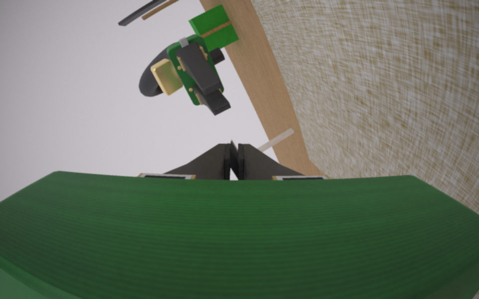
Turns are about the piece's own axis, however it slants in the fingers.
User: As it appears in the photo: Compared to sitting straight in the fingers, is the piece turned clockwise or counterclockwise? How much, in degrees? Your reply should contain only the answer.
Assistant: Counterclockwise, 31 degrees

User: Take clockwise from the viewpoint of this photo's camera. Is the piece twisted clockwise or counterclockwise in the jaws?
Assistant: Counterclockwise
